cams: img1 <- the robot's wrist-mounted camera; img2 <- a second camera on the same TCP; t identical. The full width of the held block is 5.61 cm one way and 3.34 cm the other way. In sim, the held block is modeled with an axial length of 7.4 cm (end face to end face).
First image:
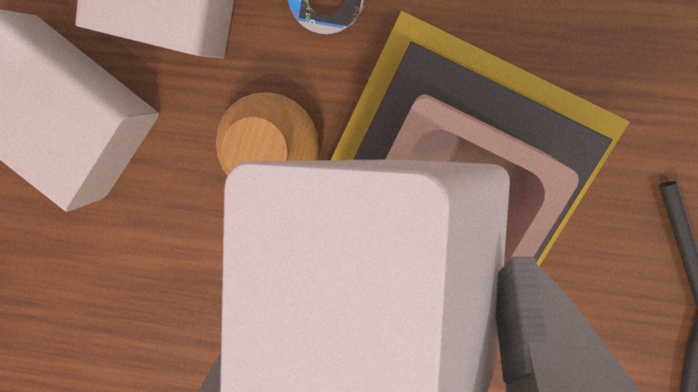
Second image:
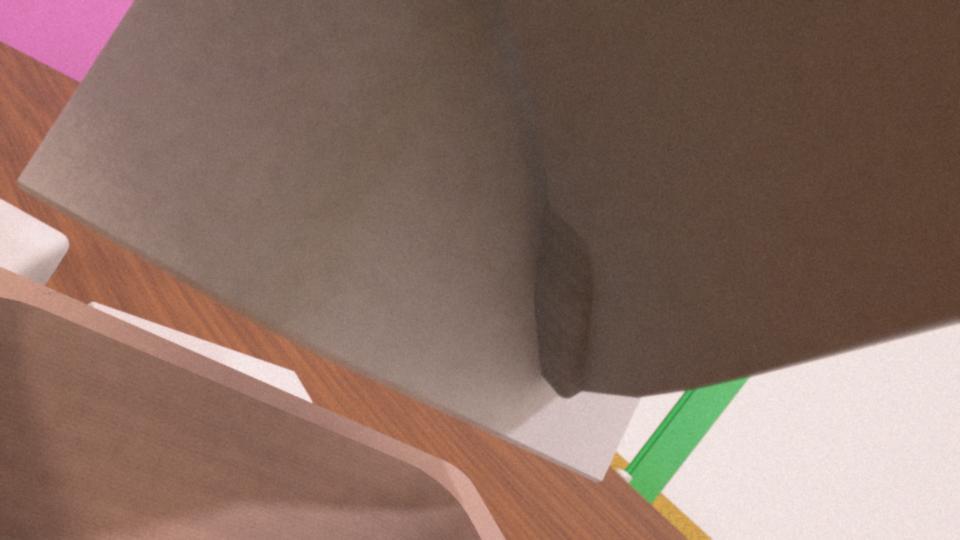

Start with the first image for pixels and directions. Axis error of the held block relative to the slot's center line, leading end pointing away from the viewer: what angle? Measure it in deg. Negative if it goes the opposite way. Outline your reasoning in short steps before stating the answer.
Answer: Leading end at [438, 266]
50 mm back along its center line: [376, 318]
If it were straight, that would be at [445, 362]
The difference has a component of 40.7 px toward the viewer
At about 5.13 px/mm, that's 40.7 / 5.13 = 7.9 mm
Its back end leans asin(7.9 / 50) = 9° that way, so its leading end points away from the viewer
So: 9

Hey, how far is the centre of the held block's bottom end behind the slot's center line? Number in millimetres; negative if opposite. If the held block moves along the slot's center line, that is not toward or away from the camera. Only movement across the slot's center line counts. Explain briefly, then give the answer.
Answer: The first image: leading end at [438, 266], slot at [438, 245]
The second image: leading end at [365, 363], slot at [271, 505]
Let g be the gap along the axis, d the offset away from the first image's camera, and s the offset to the right in the first image
s ≈ -0.3 mm
In the first image it looks 5.5 mm out along the axis: 0.3 g + 0.95 d = 5.5
In the second image it looks 14.4 mm out along the axis: 0.88 g - 0.41 d - 0.24 s = 14.4
Solving: g = 16.5 mm, d = 0.6 mm
So: 0.6

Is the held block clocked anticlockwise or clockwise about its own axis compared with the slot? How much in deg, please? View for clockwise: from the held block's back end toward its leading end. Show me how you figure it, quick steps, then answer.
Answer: Across its leading end, its midline runs from [381, 258] to [501, 273]
Matched to the slot, that would run from [388, 235] to [493, 299]
So it's rolled about 25° anticlockwise
So: 25° anticlockwise

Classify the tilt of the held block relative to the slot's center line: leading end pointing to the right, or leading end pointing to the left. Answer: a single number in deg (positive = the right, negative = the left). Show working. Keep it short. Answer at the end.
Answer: Leading end at [438, 266]
50 mm back along its center line: [376, 318]
If it were straight, that would be at [445, 362]
The difference has a component of 65.6 px to the left
At about 5.6 px/mm, that's 65.6 / 5.6 = 11.7 mm
Its back end leans asin(11.7 / 50) = 14° that way, so its leading end points to the right
So: 14
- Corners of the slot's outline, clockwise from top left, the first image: [426, 120], [555, 183], [448, 359], [333, 300]
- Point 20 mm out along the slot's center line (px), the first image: [440, 268]
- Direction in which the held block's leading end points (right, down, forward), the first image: [0.39, -0.07, 0.92]
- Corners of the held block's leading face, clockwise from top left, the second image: [2, 178], [396, 373], [605, 486], [276, 336]
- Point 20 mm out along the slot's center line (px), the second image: [390, 336]
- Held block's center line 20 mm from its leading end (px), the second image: [465, 178]
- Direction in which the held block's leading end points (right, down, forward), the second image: [-0.46, 0.88, -0.15]
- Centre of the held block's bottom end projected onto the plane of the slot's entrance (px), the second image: [266, 503]
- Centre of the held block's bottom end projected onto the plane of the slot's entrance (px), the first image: [437, 247]

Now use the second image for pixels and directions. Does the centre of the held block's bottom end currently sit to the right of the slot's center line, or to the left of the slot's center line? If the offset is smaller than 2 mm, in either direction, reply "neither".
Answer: neither

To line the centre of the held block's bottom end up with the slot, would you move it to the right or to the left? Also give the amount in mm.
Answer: 0.5 mm right
